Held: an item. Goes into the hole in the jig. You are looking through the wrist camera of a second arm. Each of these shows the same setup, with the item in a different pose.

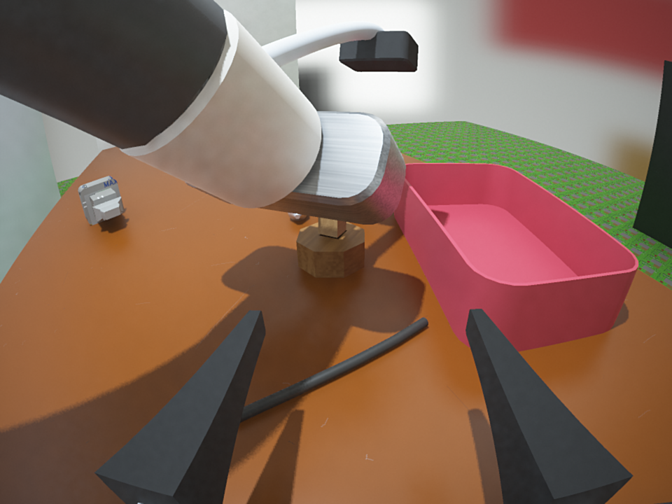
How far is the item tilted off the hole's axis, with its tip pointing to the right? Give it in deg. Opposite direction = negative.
-2
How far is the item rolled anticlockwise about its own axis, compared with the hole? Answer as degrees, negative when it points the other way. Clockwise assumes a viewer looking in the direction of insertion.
0
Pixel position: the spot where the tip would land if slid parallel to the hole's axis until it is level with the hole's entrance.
[332, 233]

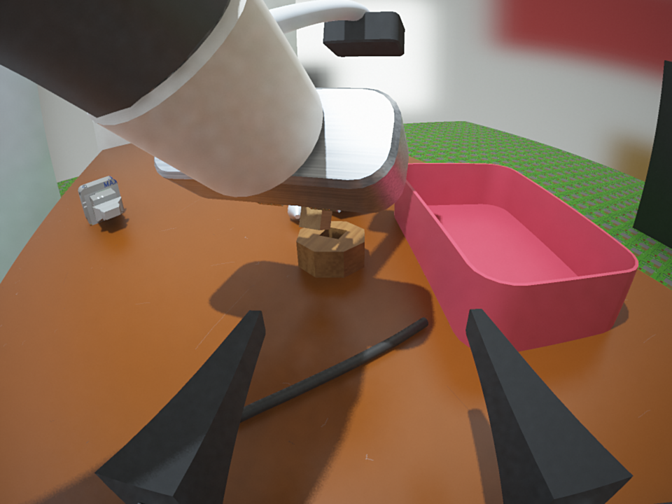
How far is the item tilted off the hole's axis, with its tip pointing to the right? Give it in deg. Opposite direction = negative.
-9
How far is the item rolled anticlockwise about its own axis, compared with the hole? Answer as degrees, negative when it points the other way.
0
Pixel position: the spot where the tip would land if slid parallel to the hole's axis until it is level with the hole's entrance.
[316, 249]

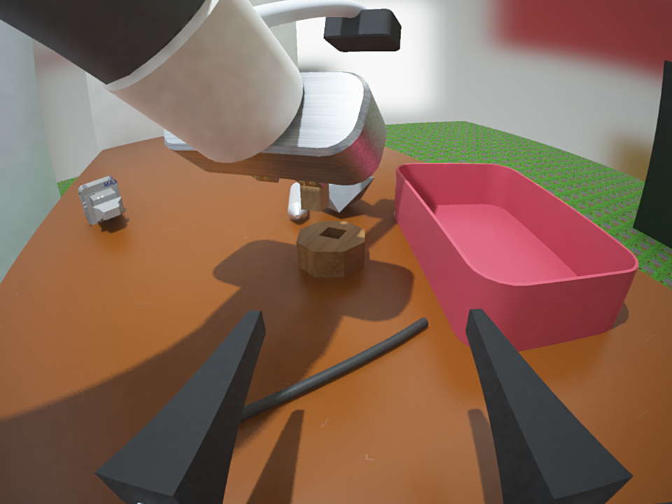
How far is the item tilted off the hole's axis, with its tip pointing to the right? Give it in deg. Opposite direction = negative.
0
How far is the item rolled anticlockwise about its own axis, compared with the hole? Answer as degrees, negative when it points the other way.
2
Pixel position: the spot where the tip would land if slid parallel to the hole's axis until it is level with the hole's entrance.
[316, 231]

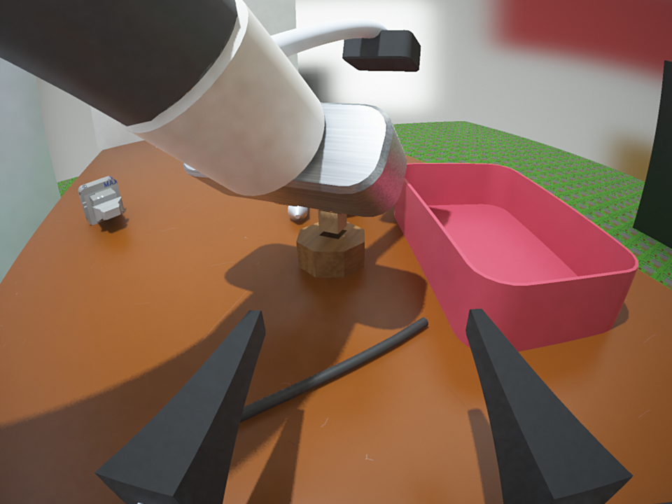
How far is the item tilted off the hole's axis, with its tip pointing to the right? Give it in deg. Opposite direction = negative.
0
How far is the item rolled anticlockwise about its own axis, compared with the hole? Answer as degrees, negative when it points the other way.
0
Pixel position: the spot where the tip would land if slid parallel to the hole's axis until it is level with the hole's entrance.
[333, 232]

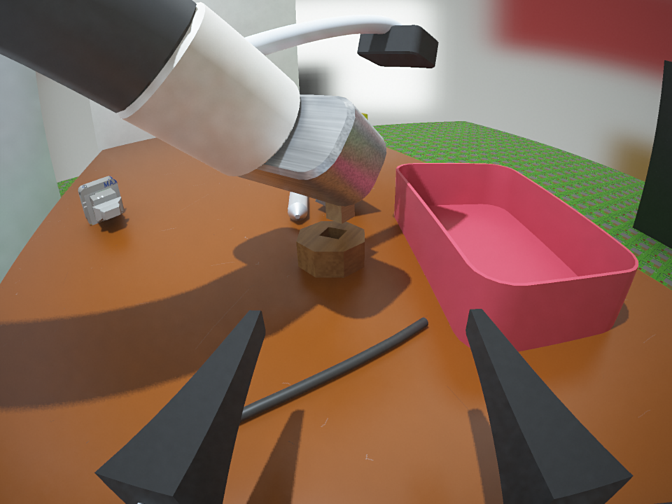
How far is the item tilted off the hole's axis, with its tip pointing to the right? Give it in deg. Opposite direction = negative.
1
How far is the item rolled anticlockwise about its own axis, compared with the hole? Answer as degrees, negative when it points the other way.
-15
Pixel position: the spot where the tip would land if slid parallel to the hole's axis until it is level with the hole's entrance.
[340, 226]

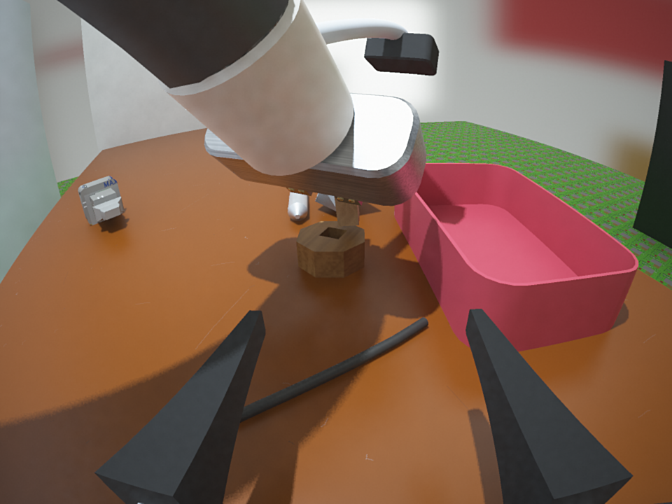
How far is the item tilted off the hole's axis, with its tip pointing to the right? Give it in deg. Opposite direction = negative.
5
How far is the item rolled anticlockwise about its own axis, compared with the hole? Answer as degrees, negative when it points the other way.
20
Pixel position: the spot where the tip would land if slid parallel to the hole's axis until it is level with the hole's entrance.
[349, 228]
